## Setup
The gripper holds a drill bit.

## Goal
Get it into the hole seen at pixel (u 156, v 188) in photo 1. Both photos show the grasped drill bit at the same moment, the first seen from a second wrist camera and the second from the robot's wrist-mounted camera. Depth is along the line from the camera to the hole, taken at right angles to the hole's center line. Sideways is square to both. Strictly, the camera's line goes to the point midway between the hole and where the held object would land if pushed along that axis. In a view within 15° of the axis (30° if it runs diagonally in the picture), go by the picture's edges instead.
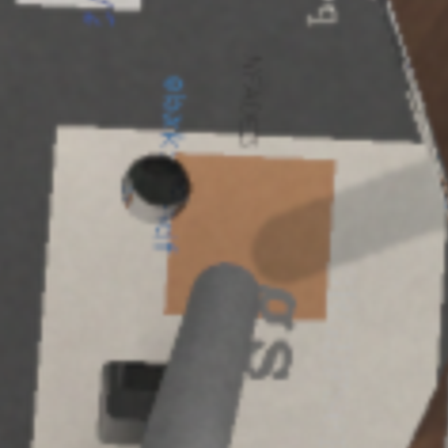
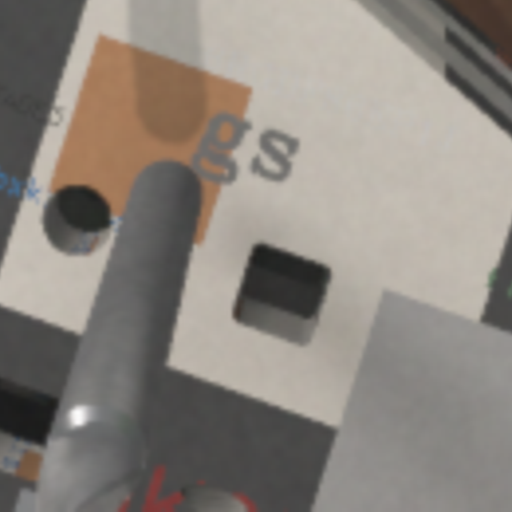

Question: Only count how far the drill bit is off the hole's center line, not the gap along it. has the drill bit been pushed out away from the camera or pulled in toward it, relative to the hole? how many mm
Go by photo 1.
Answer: pushed out away from the camera, 7.5 mm
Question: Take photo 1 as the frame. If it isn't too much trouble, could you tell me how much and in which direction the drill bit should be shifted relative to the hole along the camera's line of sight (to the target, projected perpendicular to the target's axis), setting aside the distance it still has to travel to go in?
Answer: 7.5 mm toward the camera
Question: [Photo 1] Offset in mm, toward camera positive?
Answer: -7.5 mm
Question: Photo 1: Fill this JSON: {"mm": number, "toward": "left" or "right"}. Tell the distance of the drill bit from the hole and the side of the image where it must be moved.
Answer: {"mm": 13.8, "toward": "left"}
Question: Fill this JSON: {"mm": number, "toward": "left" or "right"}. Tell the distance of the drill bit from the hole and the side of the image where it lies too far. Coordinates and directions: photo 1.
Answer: {"mm": 13.8, "toward": "right"}
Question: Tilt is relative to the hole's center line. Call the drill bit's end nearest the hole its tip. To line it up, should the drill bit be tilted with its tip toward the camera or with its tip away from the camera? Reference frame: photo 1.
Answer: Tilt it 5.1° with its tip away from the camera.
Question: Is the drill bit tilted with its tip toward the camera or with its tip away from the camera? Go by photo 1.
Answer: It's tilted 5.1° with its tip toward the camera.
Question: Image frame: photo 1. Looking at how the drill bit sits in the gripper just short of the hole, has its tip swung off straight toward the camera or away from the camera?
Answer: Its tip has swung 5.1° toward the camera.
